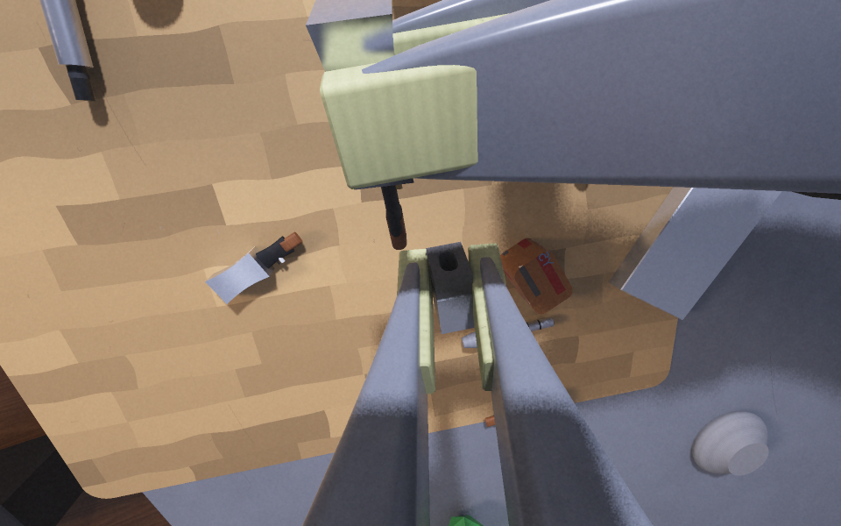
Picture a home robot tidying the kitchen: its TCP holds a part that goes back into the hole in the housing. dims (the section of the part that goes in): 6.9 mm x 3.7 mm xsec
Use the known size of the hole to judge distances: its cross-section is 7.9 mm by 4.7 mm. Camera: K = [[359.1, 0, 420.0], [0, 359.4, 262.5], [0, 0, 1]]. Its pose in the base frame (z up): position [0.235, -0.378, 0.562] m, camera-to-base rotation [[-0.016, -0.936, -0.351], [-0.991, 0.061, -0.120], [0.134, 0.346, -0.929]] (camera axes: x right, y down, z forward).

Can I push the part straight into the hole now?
No. Tilt the part's back end 8° away from the viewer, pivoting on its tip. Twist it 6° anticlockwise, as seen from its back end. Shift the part 12 mm to the right and 1 mm away from the viewer. Then push it straight in.
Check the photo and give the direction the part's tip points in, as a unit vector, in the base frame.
[-0.87, -0.14, -0.48]
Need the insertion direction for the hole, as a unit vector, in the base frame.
[-0.92, -0.15, -0.36]
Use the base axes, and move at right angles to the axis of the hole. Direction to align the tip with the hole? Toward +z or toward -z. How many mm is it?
+z, 1 mm
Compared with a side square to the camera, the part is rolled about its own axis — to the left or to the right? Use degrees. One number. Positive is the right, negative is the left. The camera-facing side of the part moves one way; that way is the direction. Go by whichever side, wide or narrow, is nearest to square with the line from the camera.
-6
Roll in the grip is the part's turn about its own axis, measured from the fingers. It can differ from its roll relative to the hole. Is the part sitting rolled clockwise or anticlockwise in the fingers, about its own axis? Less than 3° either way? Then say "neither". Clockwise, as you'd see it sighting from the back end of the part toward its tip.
Clockwise
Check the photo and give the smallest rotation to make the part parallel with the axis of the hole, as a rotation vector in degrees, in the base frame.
[-1, 8, 0]
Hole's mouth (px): (448,260)
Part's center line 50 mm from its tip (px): (353,7)
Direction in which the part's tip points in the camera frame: [0.09, 0.64, 0.77]
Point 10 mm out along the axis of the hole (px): (445,231)
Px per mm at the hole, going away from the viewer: 2.5
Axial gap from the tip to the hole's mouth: 10 mm
